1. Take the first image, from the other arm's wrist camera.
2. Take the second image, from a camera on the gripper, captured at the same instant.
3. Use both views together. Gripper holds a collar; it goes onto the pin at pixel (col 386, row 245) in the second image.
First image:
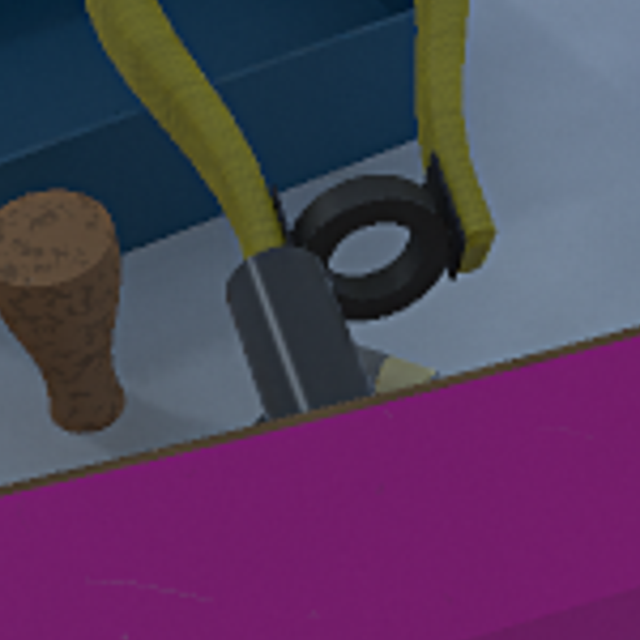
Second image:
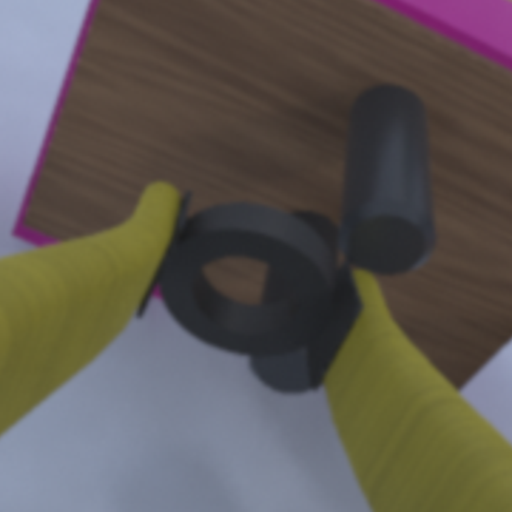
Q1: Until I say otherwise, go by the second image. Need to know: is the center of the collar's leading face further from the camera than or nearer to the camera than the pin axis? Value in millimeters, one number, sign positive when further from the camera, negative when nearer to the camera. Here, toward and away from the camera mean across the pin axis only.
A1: 2.1
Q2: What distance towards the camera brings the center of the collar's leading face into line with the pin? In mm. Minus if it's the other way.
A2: 2.1
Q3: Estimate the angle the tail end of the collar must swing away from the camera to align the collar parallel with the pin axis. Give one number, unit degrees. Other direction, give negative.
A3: -2
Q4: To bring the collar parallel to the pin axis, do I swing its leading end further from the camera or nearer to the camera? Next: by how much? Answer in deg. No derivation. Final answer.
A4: Further, 2°
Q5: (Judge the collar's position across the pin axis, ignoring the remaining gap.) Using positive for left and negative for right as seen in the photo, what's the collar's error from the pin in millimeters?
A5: +24.5 mm
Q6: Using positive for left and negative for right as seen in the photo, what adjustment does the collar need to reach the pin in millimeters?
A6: -24.5 mm
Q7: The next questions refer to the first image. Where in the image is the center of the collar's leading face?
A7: (375, 262)
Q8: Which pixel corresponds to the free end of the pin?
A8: (272, 277)
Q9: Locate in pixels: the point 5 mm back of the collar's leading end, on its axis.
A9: (367, 246)
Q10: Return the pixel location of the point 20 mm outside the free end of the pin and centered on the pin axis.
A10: (247, 206)
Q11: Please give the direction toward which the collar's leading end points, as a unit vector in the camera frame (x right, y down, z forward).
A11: [0.31, 0.59, -0.74]
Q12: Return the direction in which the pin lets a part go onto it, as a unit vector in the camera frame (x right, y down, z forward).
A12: [0.32, 0.62, -0.71]
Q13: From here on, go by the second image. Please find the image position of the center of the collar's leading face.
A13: (251, 268)
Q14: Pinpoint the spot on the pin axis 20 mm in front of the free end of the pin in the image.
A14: (385, 319)
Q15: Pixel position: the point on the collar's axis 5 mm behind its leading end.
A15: (246, 287)
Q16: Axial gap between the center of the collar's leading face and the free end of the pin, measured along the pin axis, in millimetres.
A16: 8.8 mm
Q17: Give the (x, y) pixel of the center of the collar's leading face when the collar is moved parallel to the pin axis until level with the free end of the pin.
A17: (258, 239)
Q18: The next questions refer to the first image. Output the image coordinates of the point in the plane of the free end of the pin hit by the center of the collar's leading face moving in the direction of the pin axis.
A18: (388, 293)
